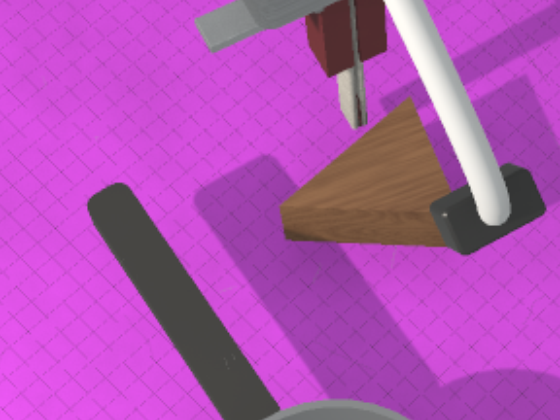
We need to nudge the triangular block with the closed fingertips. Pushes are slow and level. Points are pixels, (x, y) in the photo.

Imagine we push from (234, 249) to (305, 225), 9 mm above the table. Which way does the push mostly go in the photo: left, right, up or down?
right

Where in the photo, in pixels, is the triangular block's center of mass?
(384, 188)

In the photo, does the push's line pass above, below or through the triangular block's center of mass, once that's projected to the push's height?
Through it

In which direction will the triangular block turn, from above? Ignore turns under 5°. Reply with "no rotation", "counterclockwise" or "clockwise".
no rotation
